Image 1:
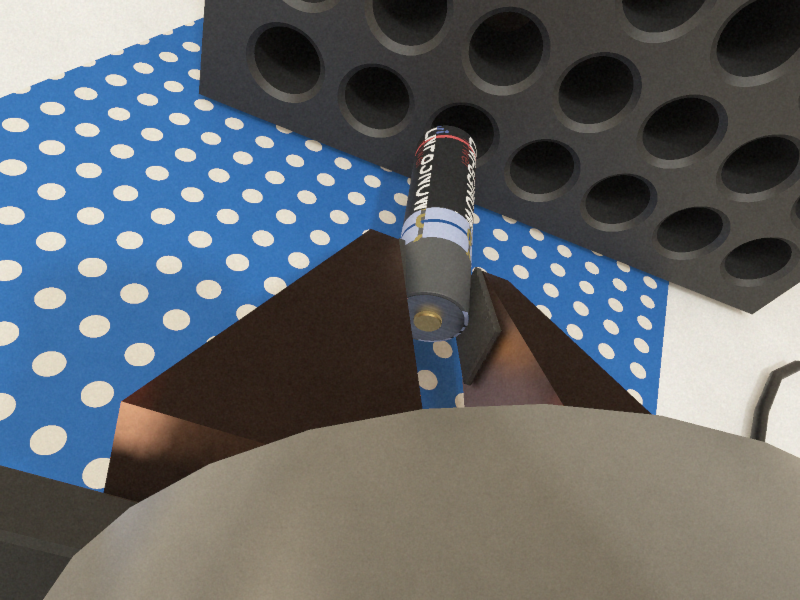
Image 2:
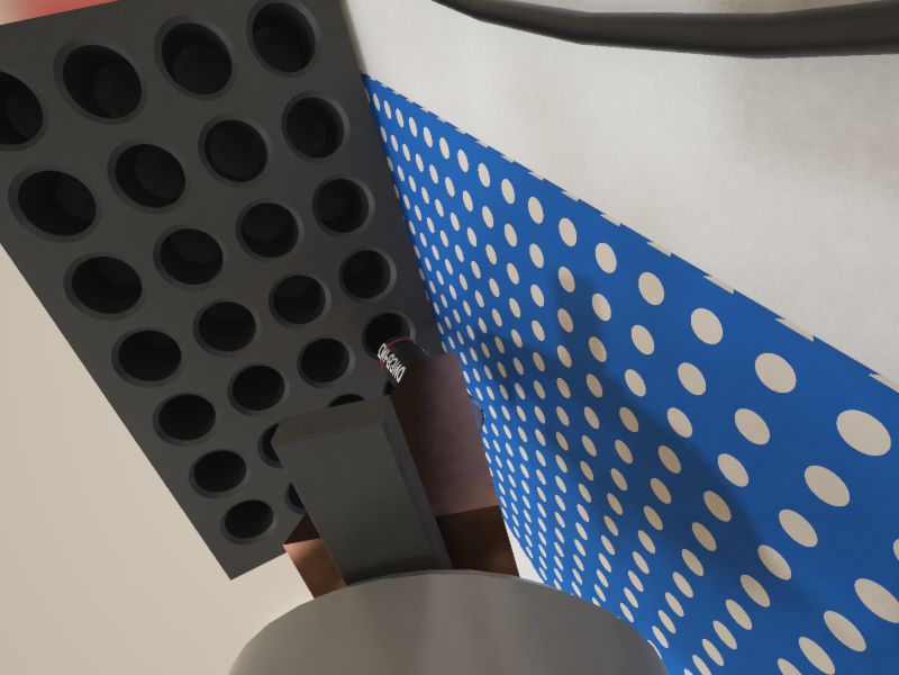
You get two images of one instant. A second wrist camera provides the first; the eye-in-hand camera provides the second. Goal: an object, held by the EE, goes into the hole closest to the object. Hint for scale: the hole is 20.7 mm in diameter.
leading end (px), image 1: [446, 151]
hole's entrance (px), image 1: [461, 138]
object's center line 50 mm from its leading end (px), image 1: [433, 270]
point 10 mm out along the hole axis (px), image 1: [458, 155]
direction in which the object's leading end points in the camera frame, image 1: [0.12, -0.76, 0.64]
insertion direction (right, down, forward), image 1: [0.15, -0.74, 0.65]
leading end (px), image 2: [398, 355]
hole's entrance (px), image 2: [389, 336]
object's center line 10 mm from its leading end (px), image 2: [405, 363]
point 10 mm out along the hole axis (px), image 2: [395, 344]
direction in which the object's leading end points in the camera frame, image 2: [-0.38, -0.30, 0.88]
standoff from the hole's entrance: 12 mm
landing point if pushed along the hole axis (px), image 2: [390, 345]
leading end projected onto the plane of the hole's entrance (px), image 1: [449, 130]
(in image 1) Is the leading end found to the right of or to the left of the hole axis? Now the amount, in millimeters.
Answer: left, 4 mm
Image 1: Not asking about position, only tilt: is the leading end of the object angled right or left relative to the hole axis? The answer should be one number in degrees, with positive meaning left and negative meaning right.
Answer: 2
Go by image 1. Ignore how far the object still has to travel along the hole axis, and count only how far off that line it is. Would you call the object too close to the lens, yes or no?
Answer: Yes
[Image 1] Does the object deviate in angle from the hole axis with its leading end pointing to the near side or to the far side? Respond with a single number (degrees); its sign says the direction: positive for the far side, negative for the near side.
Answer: -1
